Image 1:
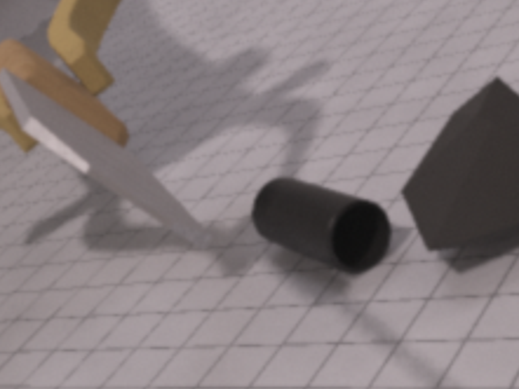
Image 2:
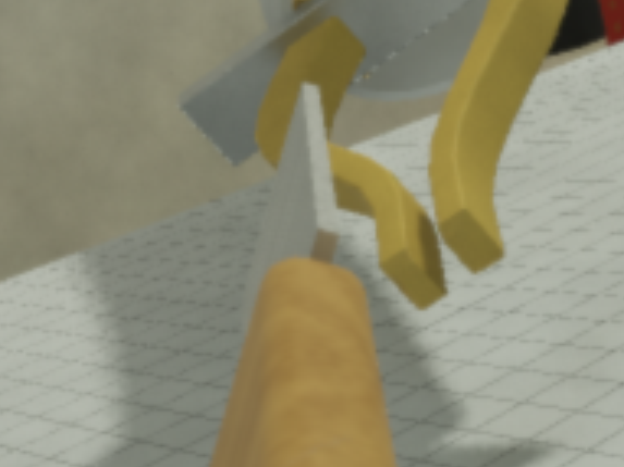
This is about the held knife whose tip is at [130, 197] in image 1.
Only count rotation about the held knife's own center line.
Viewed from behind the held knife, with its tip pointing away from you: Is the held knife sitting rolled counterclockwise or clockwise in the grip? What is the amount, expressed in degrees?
Clockwise, 16.7 degrees
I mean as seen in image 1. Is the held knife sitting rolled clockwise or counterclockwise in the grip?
Counterclockwise
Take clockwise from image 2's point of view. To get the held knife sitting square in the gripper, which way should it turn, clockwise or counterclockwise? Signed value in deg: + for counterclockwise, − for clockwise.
16.7
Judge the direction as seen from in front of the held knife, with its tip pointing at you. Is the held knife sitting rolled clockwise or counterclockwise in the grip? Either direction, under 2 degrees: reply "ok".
Counterclockwise
